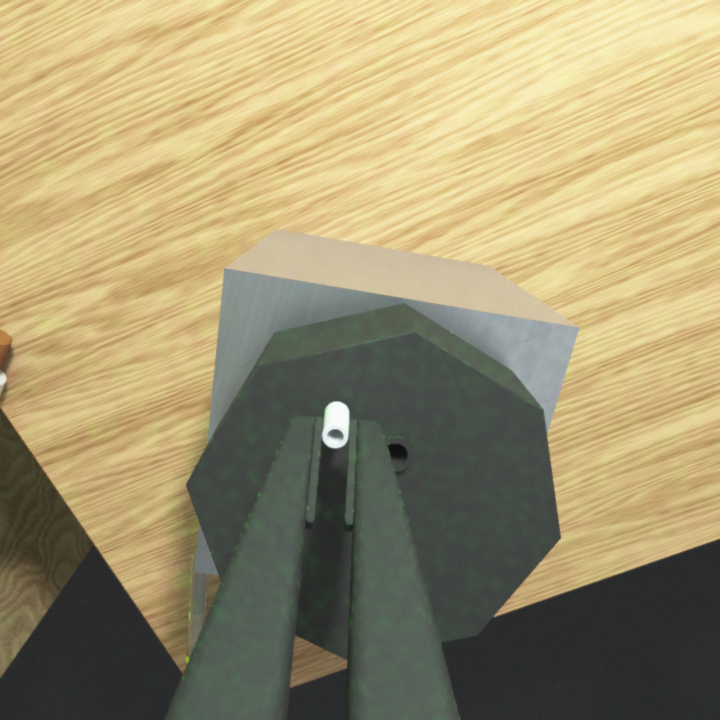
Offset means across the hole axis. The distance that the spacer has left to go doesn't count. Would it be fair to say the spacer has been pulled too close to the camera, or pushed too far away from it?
pulled
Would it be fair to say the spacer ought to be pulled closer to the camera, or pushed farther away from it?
pushed
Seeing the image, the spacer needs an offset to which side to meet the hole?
The right
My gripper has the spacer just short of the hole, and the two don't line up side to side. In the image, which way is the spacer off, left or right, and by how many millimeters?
Left, 15.3 mm
